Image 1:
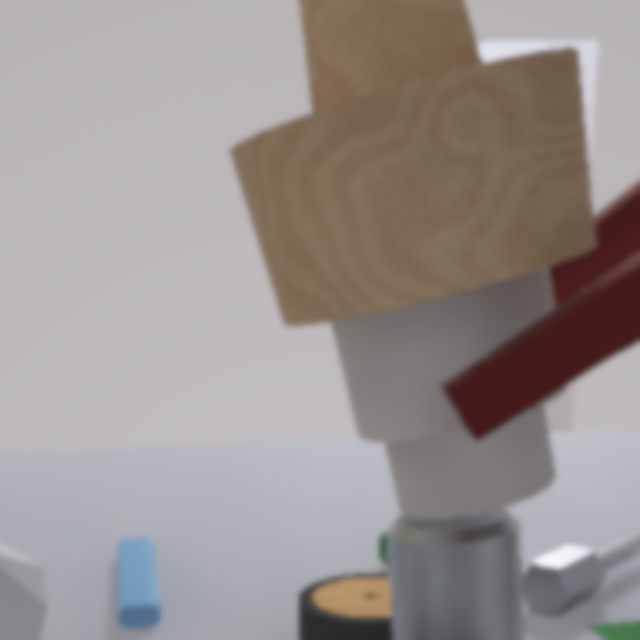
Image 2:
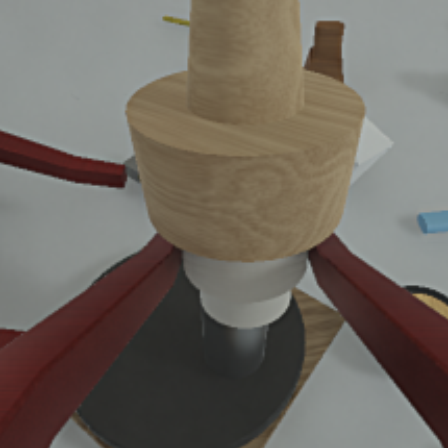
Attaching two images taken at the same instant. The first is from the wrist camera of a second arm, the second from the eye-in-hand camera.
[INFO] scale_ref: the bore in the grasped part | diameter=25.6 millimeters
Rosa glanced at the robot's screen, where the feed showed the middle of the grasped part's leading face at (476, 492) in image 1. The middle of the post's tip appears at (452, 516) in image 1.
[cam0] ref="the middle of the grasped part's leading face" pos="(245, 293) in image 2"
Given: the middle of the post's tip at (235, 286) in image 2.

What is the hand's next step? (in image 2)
Tilt the grasped part's back end 2 deg to the right and 9 deg nearer to the camera, pivoting on its leading end. Shift the grasped part 3.3 mm to the left and 5.2 mm further from the camera. Then slide it straight on.
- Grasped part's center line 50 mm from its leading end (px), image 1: (419, 206)
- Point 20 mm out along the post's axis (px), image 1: (446, 405)
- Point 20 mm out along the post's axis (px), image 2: (236, 247)
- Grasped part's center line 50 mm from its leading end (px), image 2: (245, 157)
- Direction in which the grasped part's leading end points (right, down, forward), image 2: [0.01, 0.81, 0.58]
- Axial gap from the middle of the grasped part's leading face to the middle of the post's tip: 3.4 mm
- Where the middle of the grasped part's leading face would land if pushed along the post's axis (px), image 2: (245, 299)
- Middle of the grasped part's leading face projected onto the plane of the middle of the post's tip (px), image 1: (477, 509)
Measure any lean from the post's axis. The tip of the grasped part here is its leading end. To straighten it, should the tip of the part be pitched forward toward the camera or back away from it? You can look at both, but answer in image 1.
The tip should be pitched forward toward the camera.
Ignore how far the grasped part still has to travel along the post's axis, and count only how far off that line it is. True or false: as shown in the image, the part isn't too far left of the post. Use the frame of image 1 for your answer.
True
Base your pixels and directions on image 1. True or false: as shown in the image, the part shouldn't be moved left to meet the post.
False
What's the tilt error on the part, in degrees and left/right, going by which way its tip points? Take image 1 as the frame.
9° right
